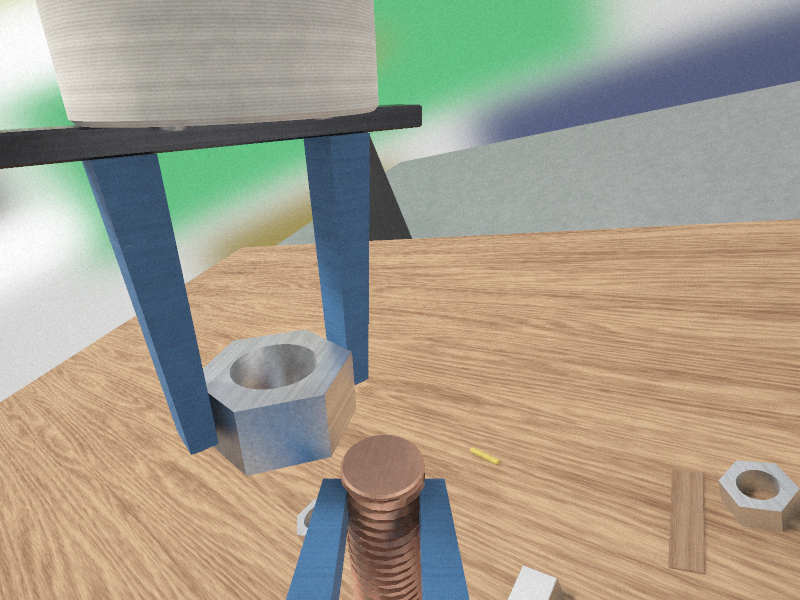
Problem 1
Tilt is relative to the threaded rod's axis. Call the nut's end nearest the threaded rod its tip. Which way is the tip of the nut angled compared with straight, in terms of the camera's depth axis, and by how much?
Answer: Toward the camera, 4°
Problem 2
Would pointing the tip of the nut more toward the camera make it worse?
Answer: Yes
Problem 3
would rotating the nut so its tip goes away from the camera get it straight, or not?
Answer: yes
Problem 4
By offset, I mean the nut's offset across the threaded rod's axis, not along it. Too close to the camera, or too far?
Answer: Too far.
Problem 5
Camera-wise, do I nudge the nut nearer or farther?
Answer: nearer
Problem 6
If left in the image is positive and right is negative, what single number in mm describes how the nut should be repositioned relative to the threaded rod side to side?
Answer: -26.3 mm
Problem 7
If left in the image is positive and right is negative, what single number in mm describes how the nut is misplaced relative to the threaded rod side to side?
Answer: +26.3 mm
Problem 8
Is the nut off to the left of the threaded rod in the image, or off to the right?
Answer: It's off to the left.
